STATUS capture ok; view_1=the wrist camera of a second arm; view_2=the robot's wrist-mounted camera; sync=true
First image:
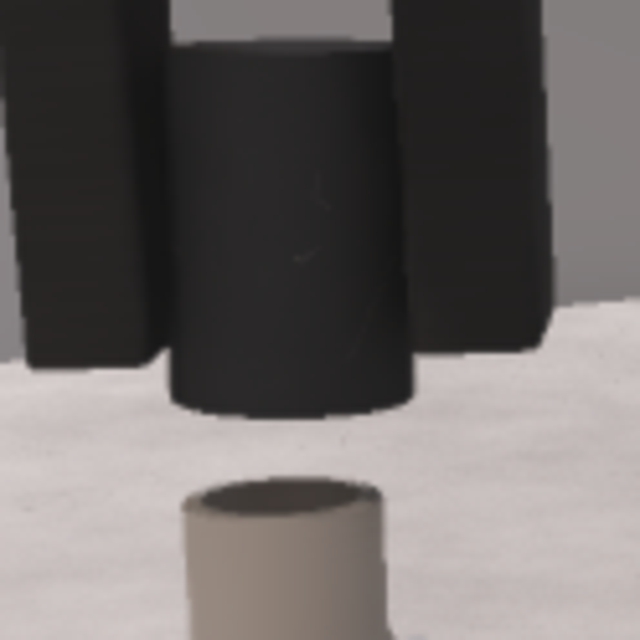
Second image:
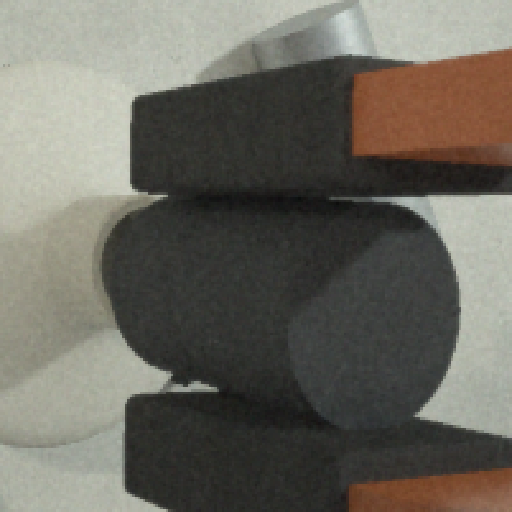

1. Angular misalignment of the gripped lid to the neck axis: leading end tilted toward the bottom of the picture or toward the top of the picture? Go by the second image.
Up
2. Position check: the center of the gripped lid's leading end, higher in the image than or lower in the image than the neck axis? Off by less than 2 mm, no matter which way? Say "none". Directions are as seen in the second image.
none
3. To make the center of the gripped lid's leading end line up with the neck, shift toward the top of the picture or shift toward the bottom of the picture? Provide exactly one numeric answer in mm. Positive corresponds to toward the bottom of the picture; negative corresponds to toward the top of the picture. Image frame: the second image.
-1.5
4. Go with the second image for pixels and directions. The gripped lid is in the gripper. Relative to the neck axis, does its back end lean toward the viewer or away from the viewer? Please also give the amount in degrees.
1° away
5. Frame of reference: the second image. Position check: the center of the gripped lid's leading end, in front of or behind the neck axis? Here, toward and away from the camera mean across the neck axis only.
In front
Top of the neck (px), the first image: (282, 496)
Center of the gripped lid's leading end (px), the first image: (292, 398)
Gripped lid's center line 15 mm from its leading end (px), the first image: (290, 222)
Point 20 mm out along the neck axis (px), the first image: (270, 266)
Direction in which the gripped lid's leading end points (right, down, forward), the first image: [0.01, 0.97, 0.25]
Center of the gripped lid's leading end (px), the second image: (186, 281)
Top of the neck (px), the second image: (150, 264)
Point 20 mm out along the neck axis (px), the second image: (253, 276)
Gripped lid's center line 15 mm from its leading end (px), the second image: (271, 297)
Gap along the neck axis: 8.8 mm
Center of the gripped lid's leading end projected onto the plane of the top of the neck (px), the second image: (145, 276)
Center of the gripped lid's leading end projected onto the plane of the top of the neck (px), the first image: (297, 497)
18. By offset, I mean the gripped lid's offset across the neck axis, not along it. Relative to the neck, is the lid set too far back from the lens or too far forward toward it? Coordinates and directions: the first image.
Too far forward toward the lens, 1.0 mm.
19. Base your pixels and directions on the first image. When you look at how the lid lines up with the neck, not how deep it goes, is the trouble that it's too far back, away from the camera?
No
